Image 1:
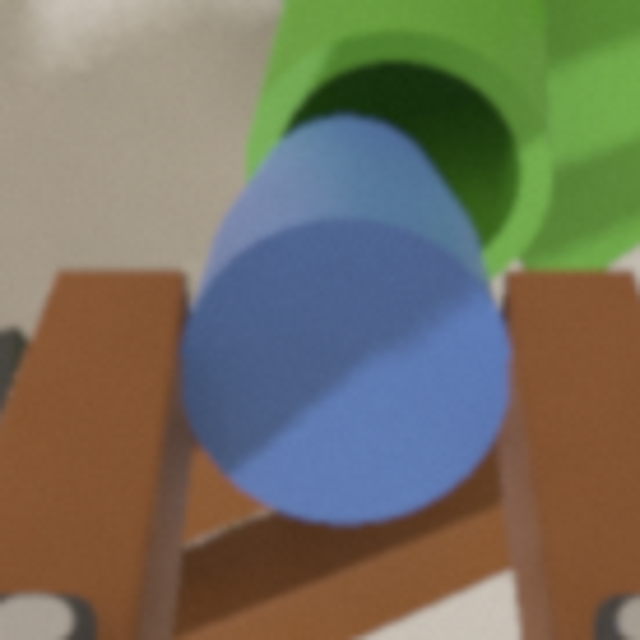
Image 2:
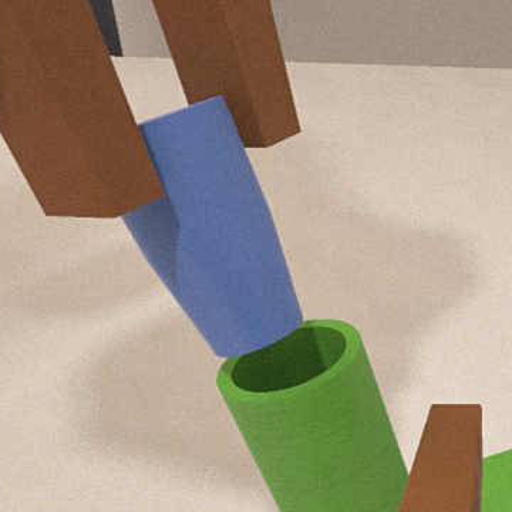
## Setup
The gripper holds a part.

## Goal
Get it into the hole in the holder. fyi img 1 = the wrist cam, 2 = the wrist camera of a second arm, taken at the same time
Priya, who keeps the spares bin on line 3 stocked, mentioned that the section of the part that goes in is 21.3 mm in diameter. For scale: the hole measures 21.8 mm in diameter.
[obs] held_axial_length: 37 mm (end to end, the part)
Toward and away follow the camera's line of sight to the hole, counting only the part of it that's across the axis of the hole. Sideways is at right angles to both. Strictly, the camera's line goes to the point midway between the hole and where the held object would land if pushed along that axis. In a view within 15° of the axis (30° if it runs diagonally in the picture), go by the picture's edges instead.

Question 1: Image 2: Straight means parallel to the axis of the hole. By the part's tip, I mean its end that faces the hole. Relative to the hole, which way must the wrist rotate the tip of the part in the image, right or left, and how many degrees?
Left, 3 degrees
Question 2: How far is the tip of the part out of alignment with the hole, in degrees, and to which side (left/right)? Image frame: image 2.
3 degrees, right
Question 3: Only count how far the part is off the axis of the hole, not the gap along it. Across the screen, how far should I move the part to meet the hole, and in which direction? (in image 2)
3.2 mm to the right
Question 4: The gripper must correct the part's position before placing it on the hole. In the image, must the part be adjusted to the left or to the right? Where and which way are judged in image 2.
To the right
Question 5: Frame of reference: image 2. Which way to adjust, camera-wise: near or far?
Far.
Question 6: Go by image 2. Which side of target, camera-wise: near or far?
Near.
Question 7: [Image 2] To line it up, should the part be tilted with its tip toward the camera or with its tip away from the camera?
Tilt it 9° with its tip away from the camera.
